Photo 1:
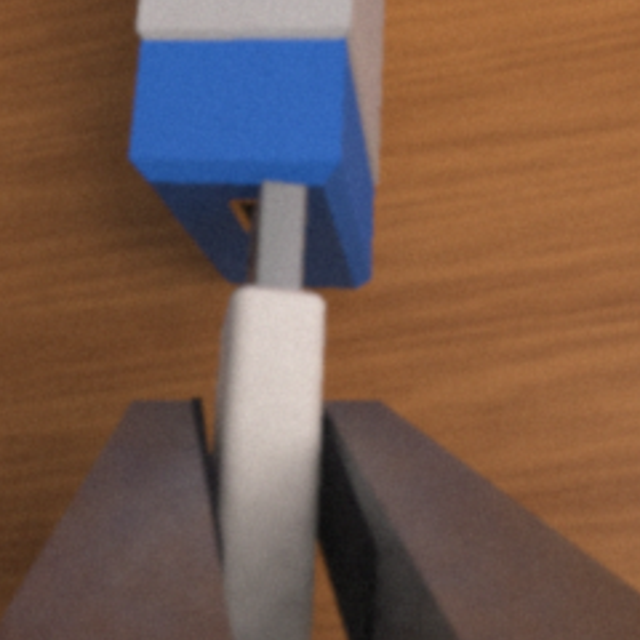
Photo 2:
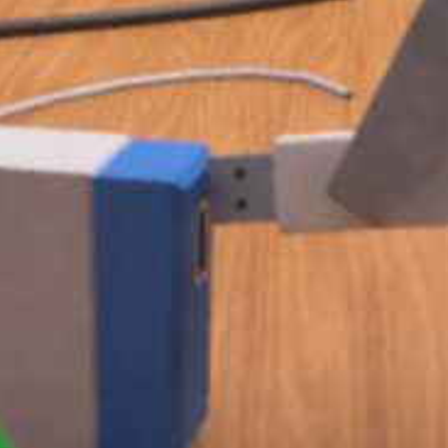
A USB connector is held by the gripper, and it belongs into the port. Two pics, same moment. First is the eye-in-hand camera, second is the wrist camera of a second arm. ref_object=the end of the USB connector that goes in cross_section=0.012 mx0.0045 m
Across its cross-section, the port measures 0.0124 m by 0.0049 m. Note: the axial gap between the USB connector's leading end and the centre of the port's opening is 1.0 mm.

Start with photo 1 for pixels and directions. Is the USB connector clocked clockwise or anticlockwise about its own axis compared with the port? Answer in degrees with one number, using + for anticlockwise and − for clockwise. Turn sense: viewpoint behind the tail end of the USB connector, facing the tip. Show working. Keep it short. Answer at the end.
Across its tip, its midline runs from [255, 202] to [298, 207]
Matched to the port, that would run from [255, 204] to [298, 204]
So it's rolled about 14° clockwise
Answer: -14

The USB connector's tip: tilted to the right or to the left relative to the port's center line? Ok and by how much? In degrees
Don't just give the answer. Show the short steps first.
Tip at [277, 204]
30 mm back along its center line: [259, 496]
If it were straight, that would be at [259, 500]
The difference has a component of 0.2 px to the right
At about 10.54 px/mm, that's 0.2 / 10.54 = 0.0 mm
Its tail end leans asin(0.0 / 30) = 0° that way
Answer: 0°

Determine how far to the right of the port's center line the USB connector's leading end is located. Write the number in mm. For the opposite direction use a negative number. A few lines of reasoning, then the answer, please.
Tip at [277, 204], port at [267, 217]
Gap along the axis ≈ 1.0 mm
Pushed straight in, it lands at [277, 195]
Its miss has a component of 8.4 px to the right
Scale that way ≈ 9.19 px/mm
Offset = 8.4 / 9.19 = 0.9 mm
Answer: 0.9

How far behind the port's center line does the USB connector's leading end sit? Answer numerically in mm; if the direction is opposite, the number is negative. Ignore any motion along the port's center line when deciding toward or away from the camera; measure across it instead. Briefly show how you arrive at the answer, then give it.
Photo 1: tip at [277, 204], port at [267, 217]
Photo 2: tip at [211, 190], port at [201, 242]
Let g be the gap along the axis, d the offset away from photo 1's camera, and s the offset to the right in photo 1
s ≈ 0.9 mm
In photo 1 it looks -1.5 mm out along the axis: 0.97 g + 0.26 d = -1.5
In photo 2 it looks -9.1 mm across the axis (down is positive): 0.98 d - 0.21 s = -9.1
Solving: g = 0.9 mm, d = -9.1 mm
Answer: -9.1

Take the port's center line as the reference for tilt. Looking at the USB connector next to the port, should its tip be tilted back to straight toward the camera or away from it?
Its tip should be tilted back toward the camera.
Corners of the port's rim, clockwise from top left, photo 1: [237, 202], [282, 203], [295, 232], [254, 231]
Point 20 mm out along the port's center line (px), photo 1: [256, 396]
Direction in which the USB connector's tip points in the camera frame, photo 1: [0.11, -0.89, 0.44]
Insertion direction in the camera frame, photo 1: [0.10, -0.94, 0.31]
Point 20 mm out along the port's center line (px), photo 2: [317, 252]
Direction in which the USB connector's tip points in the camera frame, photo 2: [-0.90, 0.01, 0.44]
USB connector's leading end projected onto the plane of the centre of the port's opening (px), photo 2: [206, 189]

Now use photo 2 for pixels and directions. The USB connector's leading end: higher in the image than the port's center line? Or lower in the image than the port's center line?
Higher

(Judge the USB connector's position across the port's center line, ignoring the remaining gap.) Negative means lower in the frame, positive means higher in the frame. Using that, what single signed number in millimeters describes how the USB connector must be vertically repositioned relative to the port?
-9.1 mm
